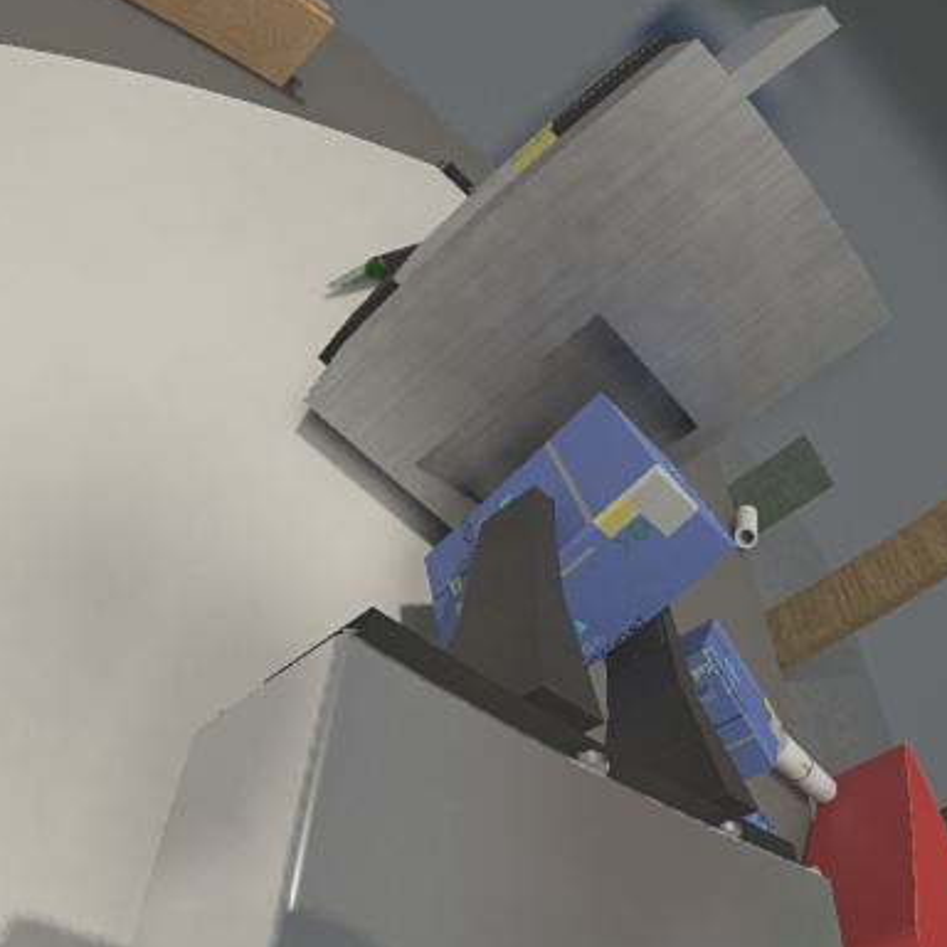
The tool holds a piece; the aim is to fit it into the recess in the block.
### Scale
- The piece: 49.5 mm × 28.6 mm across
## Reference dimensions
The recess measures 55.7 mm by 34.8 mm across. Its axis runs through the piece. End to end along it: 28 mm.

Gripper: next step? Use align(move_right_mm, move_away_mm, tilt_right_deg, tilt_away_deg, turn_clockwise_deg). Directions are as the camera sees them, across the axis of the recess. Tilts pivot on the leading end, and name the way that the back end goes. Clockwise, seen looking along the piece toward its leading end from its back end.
align(-0.6, -6.2, -18, 1, 0)
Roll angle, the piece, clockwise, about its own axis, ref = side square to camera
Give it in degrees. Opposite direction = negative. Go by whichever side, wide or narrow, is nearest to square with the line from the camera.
-21
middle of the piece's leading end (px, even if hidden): (553, 511)
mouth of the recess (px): (553, 445)
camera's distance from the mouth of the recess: 14.9 cm
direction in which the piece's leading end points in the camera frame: [-0.20, -0.54, 0.82]
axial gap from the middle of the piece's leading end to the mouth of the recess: 16.2 mm
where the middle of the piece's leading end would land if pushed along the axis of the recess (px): (554, 469)
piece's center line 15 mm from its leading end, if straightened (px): (551, 559)
